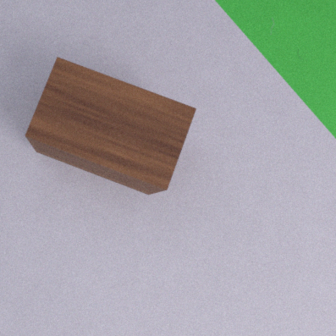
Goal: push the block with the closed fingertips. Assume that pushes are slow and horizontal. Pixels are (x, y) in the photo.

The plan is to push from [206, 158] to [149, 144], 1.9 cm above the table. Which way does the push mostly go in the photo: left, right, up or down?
left

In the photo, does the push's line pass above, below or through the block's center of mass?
Through it

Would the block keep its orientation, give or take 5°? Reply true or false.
true
